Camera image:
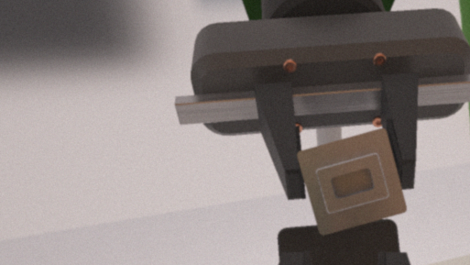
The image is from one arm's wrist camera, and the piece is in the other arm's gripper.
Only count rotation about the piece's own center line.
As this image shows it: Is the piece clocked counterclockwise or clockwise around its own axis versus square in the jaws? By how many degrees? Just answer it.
11° counterclockwise
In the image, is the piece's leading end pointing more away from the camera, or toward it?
toward
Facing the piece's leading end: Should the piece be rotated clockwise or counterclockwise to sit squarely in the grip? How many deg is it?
11° clockwise
